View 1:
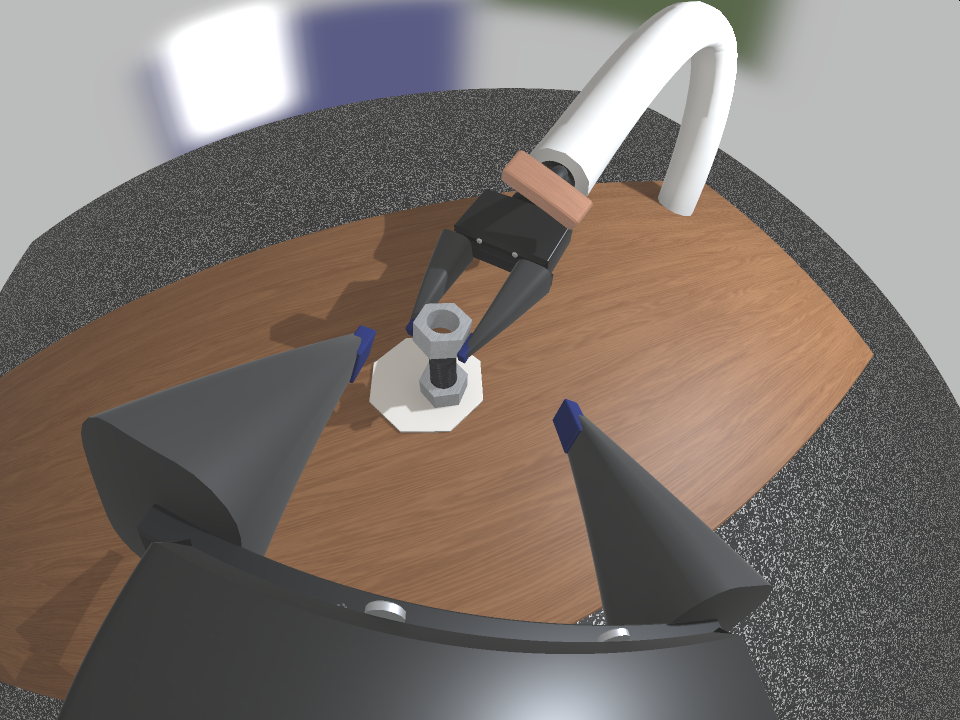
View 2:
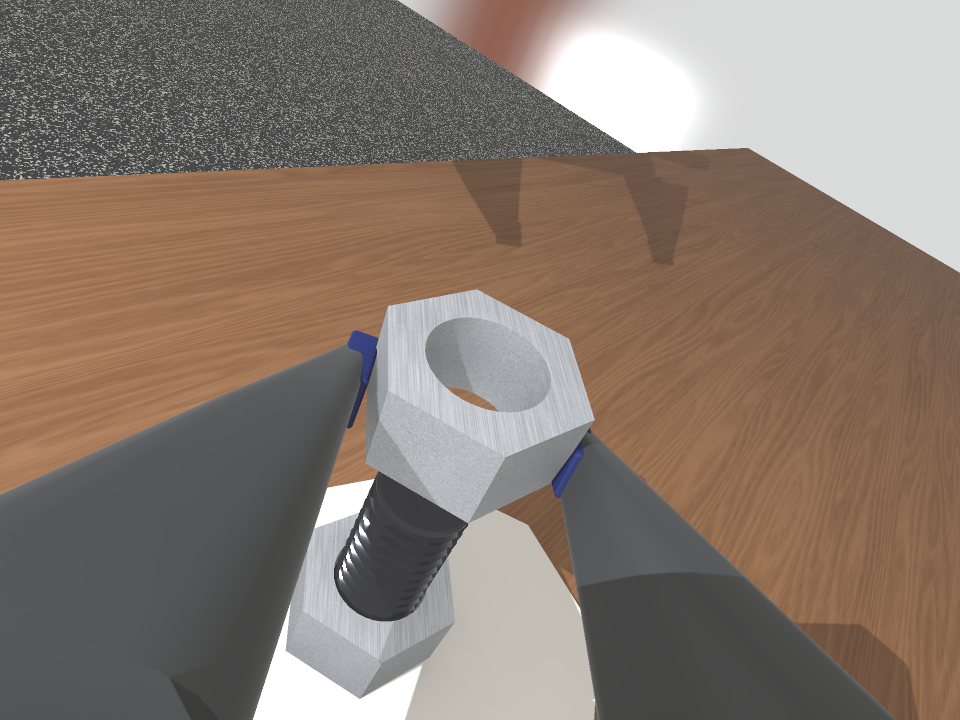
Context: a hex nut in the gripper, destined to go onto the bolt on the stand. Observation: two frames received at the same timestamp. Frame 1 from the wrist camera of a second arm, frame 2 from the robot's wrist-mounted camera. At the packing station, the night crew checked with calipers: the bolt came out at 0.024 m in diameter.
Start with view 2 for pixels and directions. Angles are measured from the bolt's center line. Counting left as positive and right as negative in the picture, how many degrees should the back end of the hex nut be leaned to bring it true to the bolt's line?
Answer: -2°
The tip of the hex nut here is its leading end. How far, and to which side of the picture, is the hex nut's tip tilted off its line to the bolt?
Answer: 2° to the right
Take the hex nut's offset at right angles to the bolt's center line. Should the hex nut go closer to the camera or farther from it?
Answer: Closer
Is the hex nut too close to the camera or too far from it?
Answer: Too far
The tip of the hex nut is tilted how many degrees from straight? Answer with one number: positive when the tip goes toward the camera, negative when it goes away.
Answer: -6°
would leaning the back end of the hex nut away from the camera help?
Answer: yes
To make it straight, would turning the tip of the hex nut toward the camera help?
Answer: Yes
